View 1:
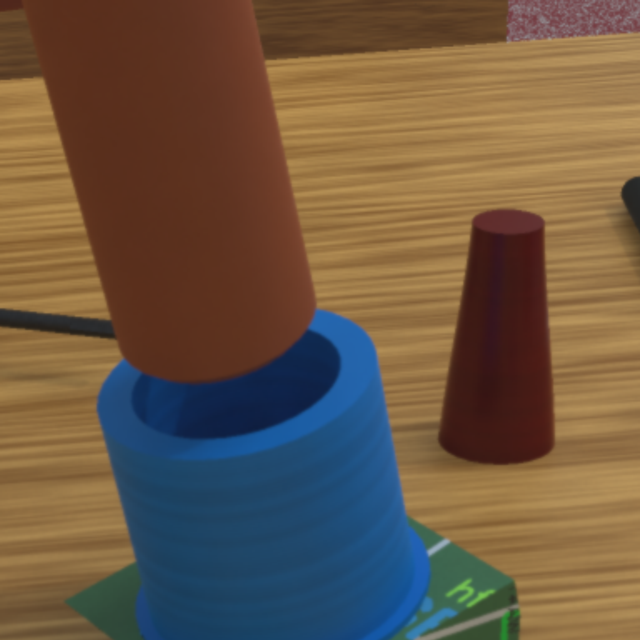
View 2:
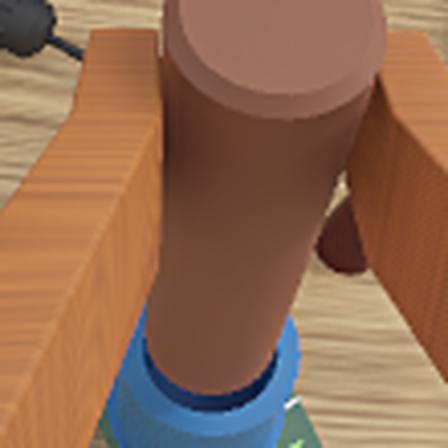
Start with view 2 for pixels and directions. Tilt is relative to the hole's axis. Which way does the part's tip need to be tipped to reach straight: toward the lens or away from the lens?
Toward the lens, by 4°.
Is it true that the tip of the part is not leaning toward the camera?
Yes
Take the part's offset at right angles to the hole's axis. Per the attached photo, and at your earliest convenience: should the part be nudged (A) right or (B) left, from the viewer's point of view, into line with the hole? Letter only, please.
A
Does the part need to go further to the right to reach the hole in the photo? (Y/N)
Y
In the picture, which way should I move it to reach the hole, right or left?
right
